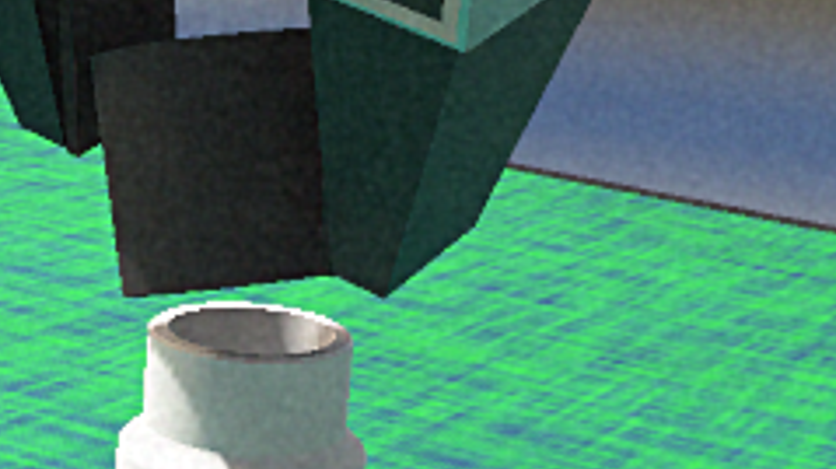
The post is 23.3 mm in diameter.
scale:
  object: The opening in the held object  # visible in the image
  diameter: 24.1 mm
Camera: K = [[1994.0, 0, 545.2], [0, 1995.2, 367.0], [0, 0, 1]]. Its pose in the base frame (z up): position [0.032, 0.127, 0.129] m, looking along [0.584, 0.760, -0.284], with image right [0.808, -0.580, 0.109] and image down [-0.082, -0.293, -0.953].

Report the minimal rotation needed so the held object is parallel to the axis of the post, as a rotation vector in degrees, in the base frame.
[17, 4, 0]
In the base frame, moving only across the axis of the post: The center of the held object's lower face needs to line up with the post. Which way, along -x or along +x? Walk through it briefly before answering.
Move right ≈ 0.5 mm, along [0.88, -0.48, 0.00]
Move to the far side ≈ 10.2 mm, along [0.48, 0.88, 0.00]
x: 0.5 × 0.88 + 10.2 × 0.48 = 5.3 mm
=> +x
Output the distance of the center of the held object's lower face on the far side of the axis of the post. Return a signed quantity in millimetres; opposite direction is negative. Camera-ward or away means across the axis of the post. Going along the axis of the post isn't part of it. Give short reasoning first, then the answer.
Leading end at (250, 281), post at (252, 329)
Gap along the axis ≈ 8.4 mm
Pushed straight on, it lands at (245, 355)
Its miss has a component of 26.0 px to the near side
Scale that way ≈ 2.55 px/mm
Offset = 26.0 / 2.55 = 10.2 mm
=> -10.2
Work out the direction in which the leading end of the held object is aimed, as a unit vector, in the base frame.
[0.07, -0.29, -0.96]
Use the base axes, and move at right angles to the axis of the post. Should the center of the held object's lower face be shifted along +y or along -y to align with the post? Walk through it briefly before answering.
Move right ≈ 0.5 mm, along [0.88, -0.48, 0.00]
Move to the far side ≈ 10.2 mm, along [0.48, 0.88, 0.00]
y: 0.5 × -0.48 + 10.2 × 0.88 = 8.7 mm
=> +y
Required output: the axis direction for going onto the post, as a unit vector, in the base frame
[0.00, 0.00, -1.00]
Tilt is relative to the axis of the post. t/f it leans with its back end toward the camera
false
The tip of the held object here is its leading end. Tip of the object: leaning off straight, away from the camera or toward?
Toward
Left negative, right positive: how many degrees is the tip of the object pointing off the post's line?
11°
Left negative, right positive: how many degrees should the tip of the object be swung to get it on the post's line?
-11°
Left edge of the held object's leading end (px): (123, 297)
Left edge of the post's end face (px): (152, 322)
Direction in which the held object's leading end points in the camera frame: [0.12, 0.99, 0.09]
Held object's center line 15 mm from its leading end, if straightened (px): (260, 145)
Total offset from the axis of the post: 10.2 mm
